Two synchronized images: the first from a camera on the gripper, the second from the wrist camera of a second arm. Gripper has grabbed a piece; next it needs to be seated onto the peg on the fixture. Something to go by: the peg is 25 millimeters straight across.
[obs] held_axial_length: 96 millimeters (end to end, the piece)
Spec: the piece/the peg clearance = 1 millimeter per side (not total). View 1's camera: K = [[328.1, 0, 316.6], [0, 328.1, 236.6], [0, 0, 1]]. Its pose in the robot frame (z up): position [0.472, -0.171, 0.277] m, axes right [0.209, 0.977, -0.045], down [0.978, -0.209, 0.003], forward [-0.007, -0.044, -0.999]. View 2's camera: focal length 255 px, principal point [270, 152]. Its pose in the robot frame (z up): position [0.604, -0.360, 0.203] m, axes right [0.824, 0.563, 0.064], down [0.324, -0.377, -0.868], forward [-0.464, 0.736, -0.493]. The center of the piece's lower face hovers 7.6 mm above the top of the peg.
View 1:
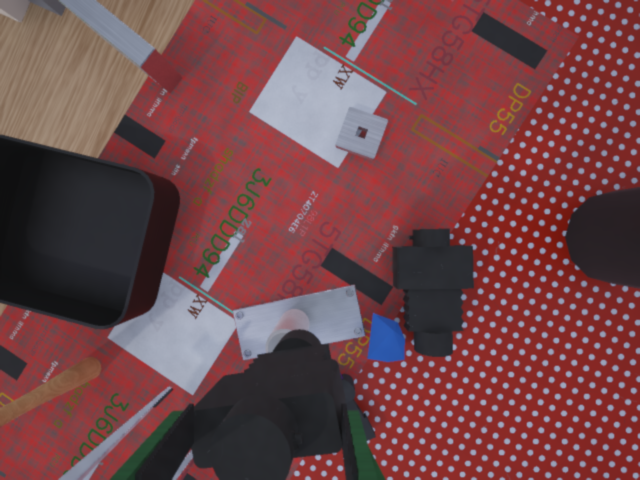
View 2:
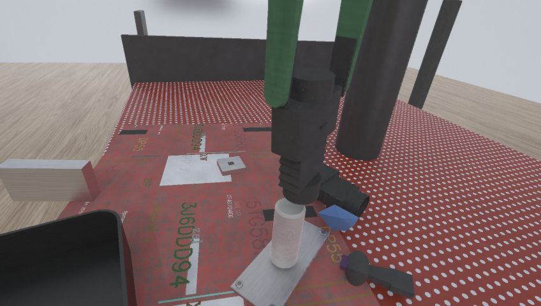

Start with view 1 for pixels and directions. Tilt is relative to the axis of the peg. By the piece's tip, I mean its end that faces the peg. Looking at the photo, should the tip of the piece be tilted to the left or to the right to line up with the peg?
To the left.

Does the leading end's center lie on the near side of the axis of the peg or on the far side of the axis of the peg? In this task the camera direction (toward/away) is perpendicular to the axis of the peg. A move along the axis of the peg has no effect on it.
near side

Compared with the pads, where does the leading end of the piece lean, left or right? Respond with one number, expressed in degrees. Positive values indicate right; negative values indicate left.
7

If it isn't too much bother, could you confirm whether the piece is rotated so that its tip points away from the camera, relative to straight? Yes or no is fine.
No

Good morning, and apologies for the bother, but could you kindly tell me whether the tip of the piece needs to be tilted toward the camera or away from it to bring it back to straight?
Away
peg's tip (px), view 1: [283, 348]
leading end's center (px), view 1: [300, 352]
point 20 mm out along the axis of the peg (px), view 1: [278, 360]
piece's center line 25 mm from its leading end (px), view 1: [292, 368]
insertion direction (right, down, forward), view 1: [0.04, 0.00, 1.00]
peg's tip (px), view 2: [290, 205]
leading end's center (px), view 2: [300, 192]
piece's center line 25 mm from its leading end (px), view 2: [302, 167]
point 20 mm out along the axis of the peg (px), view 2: [293, 185]
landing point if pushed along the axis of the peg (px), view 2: [299, 199]
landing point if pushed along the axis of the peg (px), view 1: [301, 348]
